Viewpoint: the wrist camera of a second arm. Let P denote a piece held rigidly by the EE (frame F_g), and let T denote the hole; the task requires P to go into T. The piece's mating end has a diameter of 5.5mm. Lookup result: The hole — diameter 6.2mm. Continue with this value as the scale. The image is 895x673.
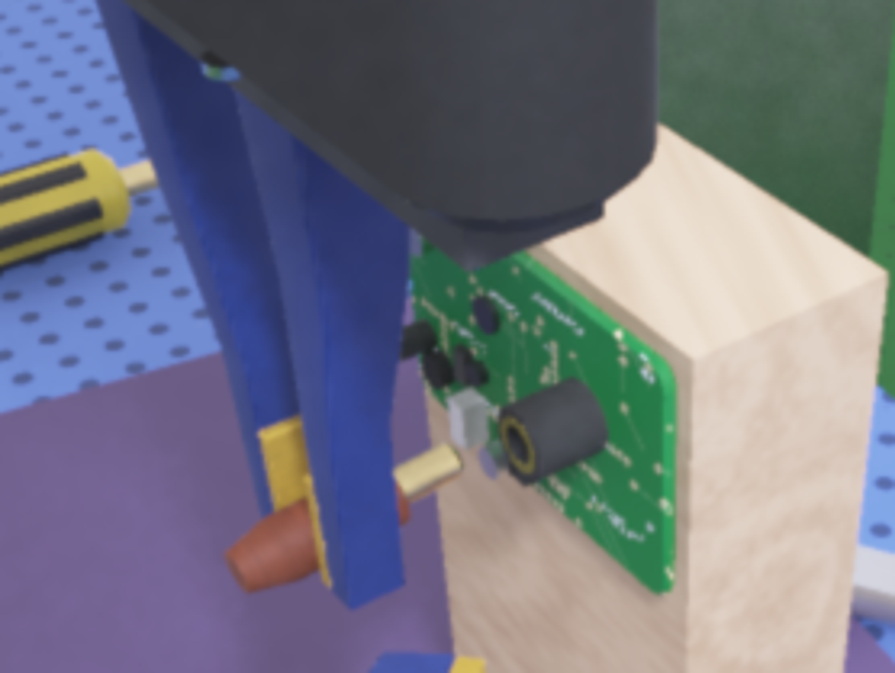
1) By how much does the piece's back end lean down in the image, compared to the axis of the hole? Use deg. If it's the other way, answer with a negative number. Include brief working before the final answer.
Leading end at [455, 457]
30 mm back along its center line: [275, 552]
If it were straight, that would be at [272, 538]
The difference has a component of 14.1 px down in the image
At about 7.31 px/mm, that's 14.1 / 7.31 = 1.9 mm
Its back end leans asin(1.9 / 30) = 4° that way, so its leading end points up in the image
So: +4
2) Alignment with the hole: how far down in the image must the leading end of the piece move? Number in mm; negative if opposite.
+2.0
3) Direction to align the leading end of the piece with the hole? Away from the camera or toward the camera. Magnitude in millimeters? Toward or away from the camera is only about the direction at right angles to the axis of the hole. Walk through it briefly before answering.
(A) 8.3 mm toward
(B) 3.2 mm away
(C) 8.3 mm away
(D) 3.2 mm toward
Leading end at [455, 457], hole at [518, 445]
Gap along the axis ≈ 8.5 mm
Pushed straight in, it lands at [504, 436]
Its miss has a component of 8.9 px away from the camera
Scale that way ≈ 2.82 px/mm
Offset = 8.9 / 2.82 = 3.2 mm
So: D
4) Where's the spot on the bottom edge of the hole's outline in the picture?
[526, 464]
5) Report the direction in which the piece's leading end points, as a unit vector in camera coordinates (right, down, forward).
[0.78, -0.49, 0.38]
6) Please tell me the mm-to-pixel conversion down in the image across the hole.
6.9
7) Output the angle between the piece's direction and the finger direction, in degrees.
95
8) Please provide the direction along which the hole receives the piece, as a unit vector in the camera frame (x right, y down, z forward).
[0.78, -0.43, 0.45]
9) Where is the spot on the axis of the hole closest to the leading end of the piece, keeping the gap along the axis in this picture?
[469, 466]
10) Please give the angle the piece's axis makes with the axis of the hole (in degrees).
5
